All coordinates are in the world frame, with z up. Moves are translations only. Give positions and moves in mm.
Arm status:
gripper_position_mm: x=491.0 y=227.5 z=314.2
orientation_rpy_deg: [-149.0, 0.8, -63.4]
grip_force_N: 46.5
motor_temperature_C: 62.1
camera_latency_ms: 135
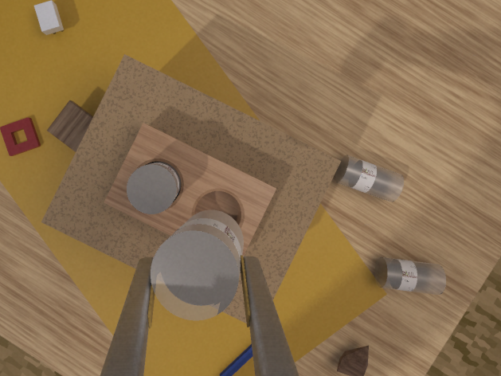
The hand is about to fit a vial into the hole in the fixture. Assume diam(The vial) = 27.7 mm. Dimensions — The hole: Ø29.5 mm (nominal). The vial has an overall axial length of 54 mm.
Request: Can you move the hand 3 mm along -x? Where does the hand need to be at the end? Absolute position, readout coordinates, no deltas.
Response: x=488.0 y=227.5 z=314.2

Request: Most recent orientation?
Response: [-149.0, 0.8, -63.4]
